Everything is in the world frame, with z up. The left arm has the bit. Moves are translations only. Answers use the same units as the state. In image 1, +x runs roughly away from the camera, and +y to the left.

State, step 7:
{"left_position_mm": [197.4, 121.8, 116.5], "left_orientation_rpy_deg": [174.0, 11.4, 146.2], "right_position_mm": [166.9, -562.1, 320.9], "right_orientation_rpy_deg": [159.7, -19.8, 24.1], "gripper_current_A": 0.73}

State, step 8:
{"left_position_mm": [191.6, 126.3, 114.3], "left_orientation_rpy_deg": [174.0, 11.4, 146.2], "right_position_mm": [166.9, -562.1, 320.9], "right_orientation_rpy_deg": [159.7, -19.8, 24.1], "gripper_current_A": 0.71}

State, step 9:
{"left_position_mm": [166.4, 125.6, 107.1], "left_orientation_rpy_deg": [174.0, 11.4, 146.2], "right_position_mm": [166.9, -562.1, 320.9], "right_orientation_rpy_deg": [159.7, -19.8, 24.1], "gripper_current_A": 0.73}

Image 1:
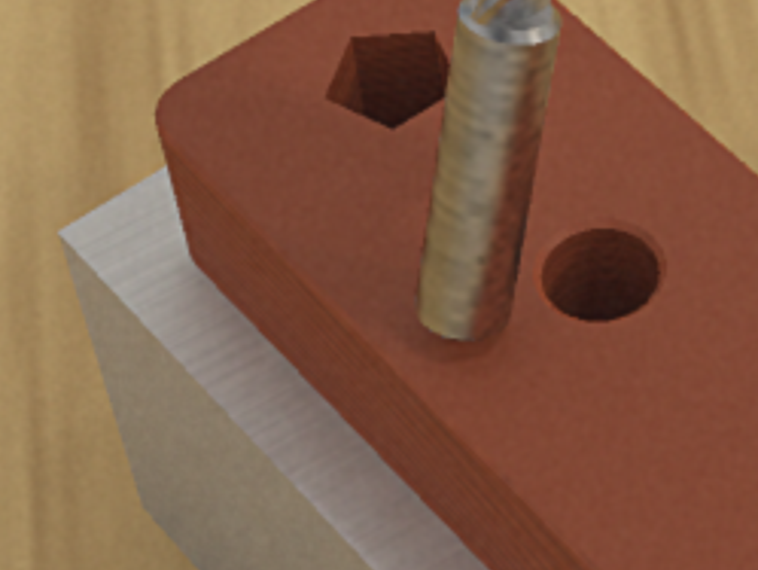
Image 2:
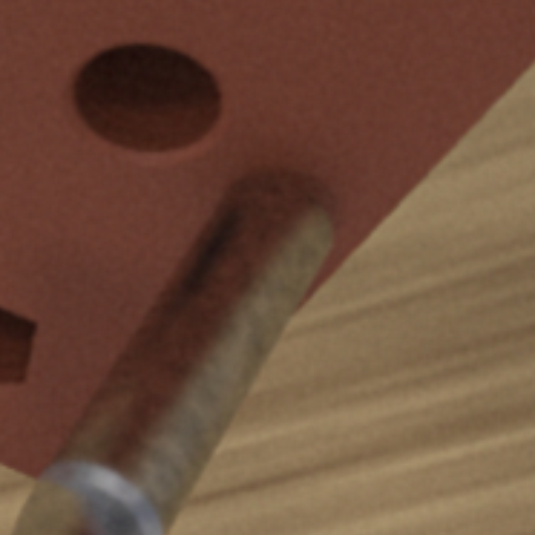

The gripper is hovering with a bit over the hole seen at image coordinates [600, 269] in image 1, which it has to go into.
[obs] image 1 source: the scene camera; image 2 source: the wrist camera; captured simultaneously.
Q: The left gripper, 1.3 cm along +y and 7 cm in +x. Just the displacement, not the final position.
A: [70.0, 13.0, 0.0]

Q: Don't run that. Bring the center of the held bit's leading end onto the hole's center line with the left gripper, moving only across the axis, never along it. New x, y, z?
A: [170.7, 113.4, 107.1]
